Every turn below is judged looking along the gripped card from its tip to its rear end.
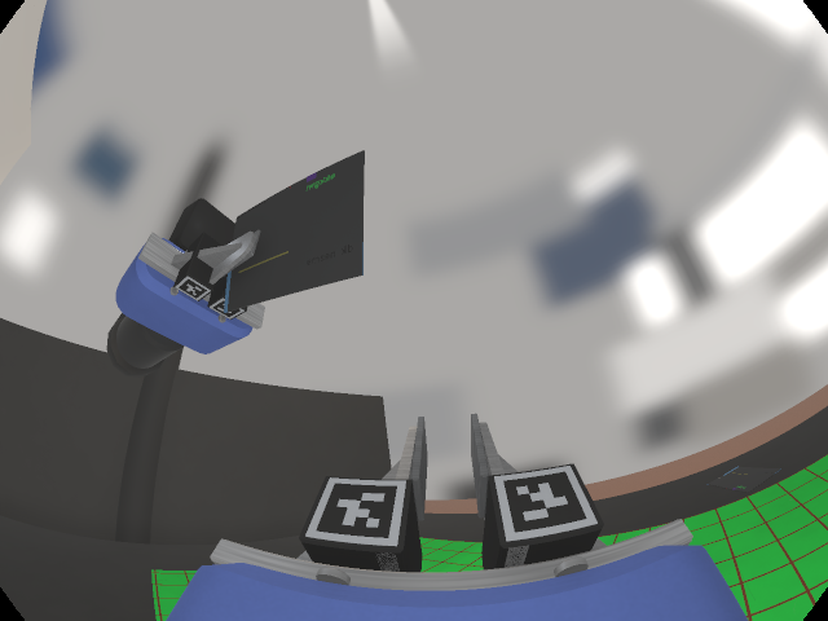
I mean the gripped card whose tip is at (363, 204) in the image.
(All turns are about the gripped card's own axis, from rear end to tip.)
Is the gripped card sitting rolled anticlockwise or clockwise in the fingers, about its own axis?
Anticlockwise
